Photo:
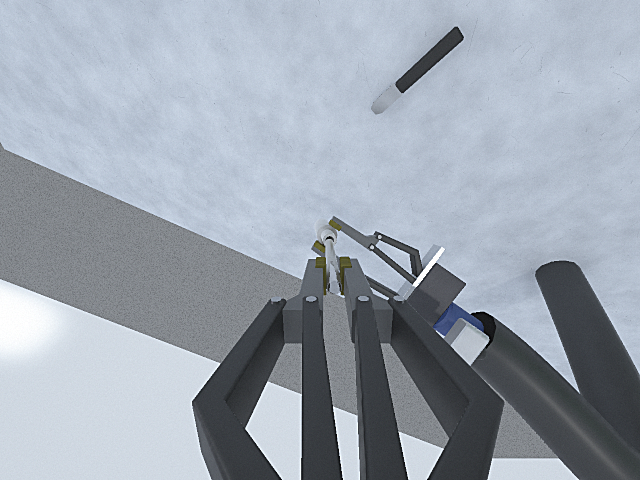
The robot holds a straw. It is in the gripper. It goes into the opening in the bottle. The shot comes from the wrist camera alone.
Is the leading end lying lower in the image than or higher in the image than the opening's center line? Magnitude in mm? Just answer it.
Lower, 0.9 mm
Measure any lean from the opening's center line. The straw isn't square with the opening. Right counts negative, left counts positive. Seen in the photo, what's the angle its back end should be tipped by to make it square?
-4°
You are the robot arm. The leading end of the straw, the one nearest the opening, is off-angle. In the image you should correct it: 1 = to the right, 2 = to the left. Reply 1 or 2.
2
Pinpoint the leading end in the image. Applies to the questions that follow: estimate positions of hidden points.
[329, 242]
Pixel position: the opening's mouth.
[329, 240]
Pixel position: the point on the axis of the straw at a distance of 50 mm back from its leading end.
[330, 253]
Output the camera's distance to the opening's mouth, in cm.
28.7 cm
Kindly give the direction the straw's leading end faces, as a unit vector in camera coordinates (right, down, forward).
[0.01, -0.17, 0.98]
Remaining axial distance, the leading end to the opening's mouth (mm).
Unclear when looking along the axis: roughly 0 to 26 mm. A look from the side would help.
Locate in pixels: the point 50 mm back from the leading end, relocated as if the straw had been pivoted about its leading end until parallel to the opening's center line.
[334, 253]
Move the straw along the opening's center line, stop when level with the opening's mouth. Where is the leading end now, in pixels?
[328, 241]
